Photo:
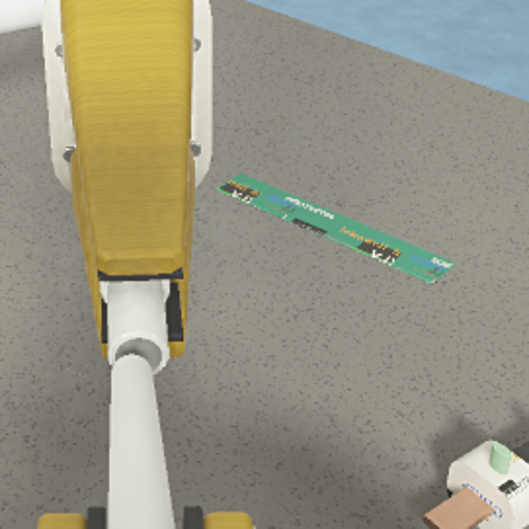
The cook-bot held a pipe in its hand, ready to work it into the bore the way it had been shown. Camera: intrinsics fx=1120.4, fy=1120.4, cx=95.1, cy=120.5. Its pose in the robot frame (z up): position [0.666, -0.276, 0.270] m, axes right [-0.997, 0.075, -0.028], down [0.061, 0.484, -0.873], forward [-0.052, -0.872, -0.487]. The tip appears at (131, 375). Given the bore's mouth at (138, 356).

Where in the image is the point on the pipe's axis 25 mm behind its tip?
(133, 405)
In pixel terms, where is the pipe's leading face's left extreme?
(111, 375)
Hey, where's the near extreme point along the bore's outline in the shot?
(137, 338)
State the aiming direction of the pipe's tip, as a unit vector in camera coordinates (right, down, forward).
[0.02, 0.01, 1.00]
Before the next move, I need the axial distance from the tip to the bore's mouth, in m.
0.0021
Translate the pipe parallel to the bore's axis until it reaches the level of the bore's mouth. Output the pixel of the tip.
(131, 367)
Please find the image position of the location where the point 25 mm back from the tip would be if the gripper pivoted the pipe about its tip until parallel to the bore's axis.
(135, 468)
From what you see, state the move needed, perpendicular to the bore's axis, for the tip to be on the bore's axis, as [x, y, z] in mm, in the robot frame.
[-1.5, 0.1, 2.9]
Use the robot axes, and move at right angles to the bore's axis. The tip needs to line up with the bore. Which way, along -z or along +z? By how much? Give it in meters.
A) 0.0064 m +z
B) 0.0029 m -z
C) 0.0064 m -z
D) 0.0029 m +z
D
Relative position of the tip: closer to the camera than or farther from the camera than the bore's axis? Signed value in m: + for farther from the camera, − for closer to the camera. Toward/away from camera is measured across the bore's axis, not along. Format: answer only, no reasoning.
0.0028
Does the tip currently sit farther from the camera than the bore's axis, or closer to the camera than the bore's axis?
farther
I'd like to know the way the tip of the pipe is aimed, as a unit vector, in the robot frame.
[-0.07, -0.87, -0.50]
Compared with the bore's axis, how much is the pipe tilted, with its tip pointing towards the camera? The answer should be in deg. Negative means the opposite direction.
-29
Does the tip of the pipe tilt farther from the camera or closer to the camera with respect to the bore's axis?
farther
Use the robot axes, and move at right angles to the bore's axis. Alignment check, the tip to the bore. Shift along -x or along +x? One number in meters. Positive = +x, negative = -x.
-0.0015
